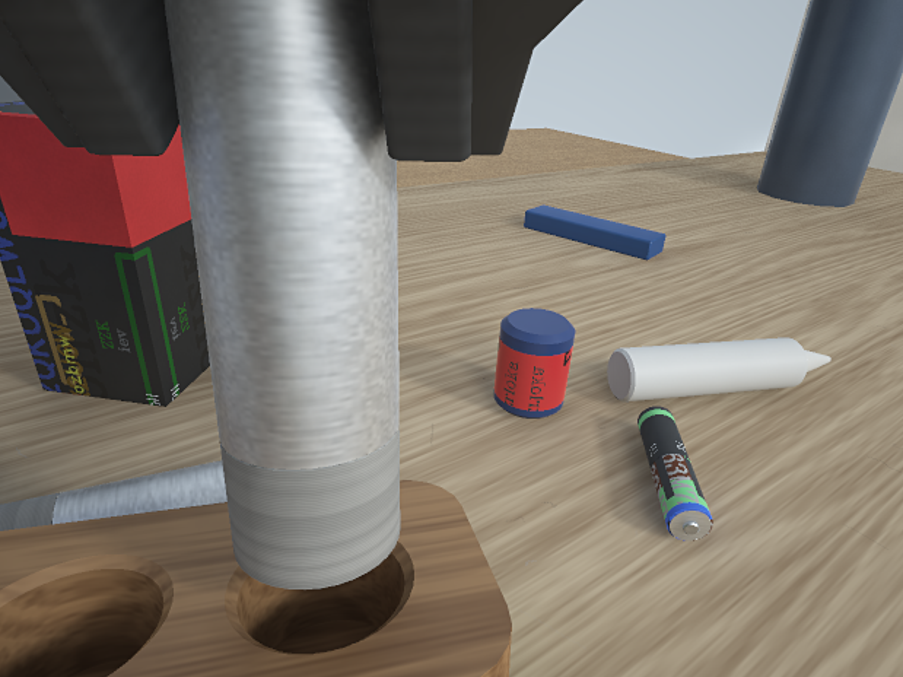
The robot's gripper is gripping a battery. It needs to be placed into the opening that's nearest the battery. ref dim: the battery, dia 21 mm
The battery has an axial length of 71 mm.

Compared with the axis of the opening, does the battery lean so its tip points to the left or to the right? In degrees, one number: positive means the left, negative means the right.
0
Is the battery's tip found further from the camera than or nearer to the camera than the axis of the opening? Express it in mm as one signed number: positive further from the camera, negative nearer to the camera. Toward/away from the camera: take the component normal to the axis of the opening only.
1
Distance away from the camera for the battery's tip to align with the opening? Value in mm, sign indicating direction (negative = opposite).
-1
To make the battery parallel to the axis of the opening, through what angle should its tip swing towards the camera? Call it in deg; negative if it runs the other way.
0
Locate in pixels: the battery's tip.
(319, 533)
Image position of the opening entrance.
(322, 578)
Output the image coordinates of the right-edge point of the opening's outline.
(403, 564)
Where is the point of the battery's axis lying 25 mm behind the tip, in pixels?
(307, 354)
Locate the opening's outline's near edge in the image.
(327, 642)
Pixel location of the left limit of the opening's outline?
(236, 593)
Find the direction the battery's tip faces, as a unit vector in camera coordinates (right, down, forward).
[-0.03, 0.94, 0.33]
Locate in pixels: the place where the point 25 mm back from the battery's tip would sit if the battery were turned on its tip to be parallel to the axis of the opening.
(306, 354)
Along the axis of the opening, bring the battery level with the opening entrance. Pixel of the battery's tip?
(322, 573)
